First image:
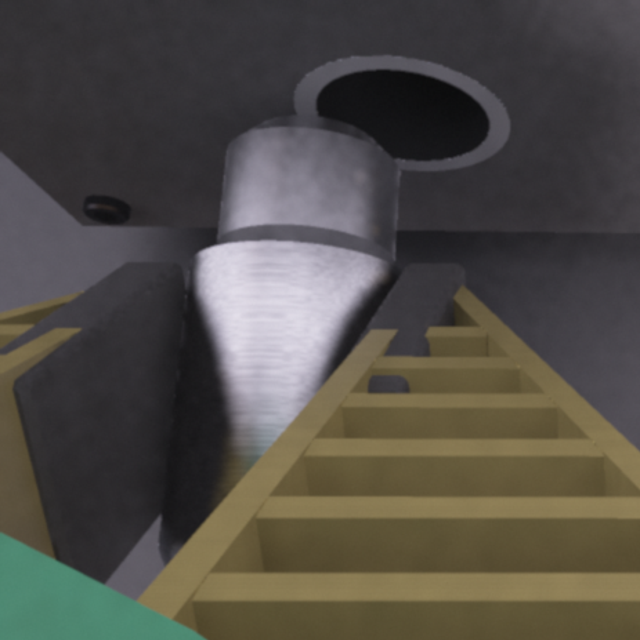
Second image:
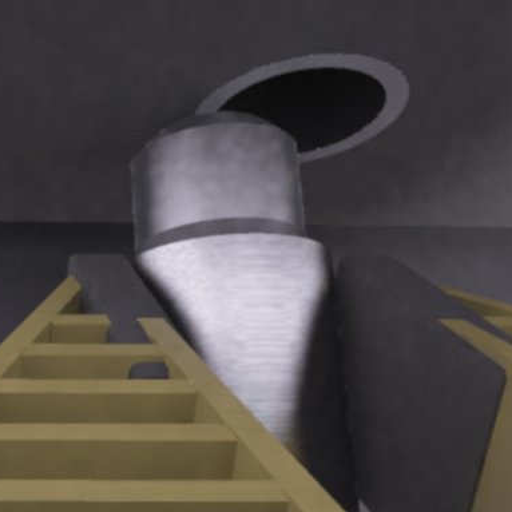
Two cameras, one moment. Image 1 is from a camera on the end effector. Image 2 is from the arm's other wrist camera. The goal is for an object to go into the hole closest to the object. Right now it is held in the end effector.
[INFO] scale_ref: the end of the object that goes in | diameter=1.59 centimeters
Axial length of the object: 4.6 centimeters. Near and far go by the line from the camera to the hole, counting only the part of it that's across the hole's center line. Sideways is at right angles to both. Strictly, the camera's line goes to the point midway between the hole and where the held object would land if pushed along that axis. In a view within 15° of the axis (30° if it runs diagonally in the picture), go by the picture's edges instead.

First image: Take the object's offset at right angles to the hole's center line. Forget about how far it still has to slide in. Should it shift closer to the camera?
Yes
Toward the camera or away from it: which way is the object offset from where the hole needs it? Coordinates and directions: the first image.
Away
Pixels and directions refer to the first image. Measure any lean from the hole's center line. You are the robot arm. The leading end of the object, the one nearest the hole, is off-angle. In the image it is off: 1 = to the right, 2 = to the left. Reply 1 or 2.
2
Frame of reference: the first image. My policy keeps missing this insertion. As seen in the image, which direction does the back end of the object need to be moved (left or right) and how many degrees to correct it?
Left, 2 degrees
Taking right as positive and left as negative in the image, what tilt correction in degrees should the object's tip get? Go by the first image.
2°
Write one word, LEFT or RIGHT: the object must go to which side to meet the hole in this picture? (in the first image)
RIGHT
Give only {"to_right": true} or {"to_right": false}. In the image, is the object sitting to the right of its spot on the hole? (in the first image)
{"to_right": false}
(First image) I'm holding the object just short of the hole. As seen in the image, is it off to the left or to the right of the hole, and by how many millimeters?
To the left, 8 mm
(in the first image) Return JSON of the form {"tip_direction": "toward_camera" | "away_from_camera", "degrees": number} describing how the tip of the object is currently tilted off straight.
{"tip_direction": "toward_camera", "degrees": 4}
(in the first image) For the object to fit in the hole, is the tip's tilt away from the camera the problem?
No
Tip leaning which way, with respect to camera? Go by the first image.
Toward the camera.
